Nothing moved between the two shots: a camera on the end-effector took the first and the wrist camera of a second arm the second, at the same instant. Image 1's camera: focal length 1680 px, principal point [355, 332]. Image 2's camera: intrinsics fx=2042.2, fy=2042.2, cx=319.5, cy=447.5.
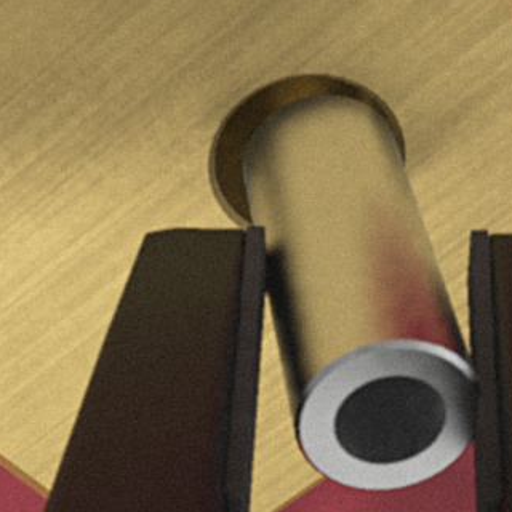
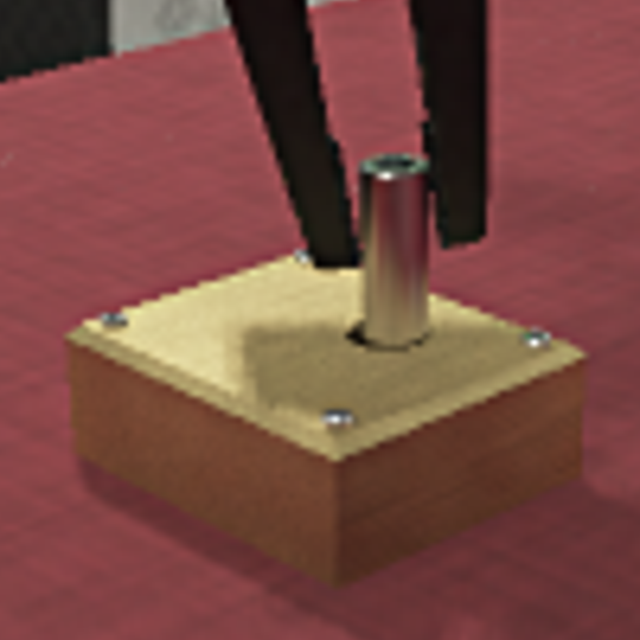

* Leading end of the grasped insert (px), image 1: [320, 163]
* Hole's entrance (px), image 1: [307, 162]
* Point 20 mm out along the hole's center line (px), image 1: [353, 340]
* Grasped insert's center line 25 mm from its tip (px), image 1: [383, 394]
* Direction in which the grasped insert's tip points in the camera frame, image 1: [-0.15, -0.59, 0.79]
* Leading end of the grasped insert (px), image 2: [394, 332]
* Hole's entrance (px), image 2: [388, 333]
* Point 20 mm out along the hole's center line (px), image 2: [388, 211]
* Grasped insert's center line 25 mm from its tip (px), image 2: [394, 178]
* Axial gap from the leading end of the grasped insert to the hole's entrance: 0 mm
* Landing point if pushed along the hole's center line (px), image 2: [394, 333]
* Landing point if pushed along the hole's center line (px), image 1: [320, 162]

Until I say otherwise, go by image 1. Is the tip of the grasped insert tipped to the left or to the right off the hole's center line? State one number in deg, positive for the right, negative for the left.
0

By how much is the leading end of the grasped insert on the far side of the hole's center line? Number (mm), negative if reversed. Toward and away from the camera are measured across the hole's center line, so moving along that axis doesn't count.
0
